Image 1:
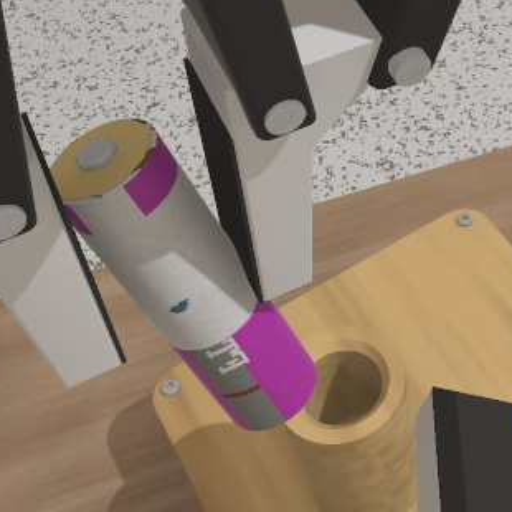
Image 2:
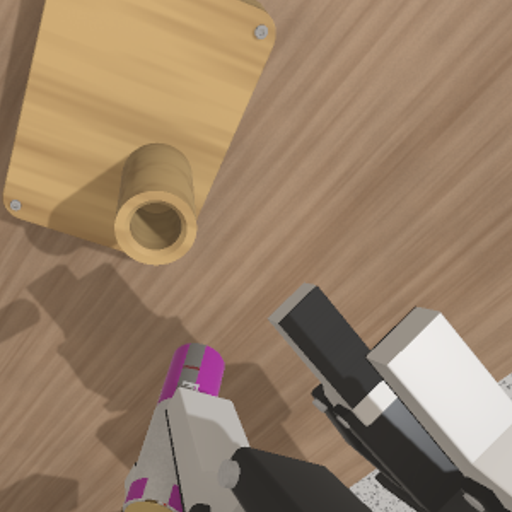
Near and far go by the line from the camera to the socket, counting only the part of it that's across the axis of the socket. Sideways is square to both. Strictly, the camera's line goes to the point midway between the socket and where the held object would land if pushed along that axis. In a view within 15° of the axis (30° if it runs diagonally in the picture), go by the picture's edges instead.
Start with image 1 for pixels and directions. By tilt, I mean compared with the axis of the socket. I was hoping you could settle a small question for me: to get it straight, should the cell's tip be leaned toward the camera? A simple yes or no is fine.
No
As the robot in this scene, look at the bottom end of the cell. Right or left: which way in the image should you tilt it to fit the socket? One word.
left
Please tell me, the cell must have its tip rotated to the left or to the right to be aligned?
To the left.
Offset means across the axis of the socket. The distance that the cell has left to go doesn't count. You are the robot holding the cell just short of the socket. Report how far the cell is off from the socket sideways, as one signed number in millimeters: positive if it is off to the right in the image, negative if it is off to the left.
-11 mm
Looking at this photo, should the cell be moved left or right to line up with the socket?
It should be moved right.
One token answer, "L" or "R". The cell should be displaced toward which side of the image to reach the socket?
R
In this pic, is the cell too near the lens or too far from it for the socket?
Too near
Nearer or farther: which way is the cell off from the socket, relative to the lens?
Nearer
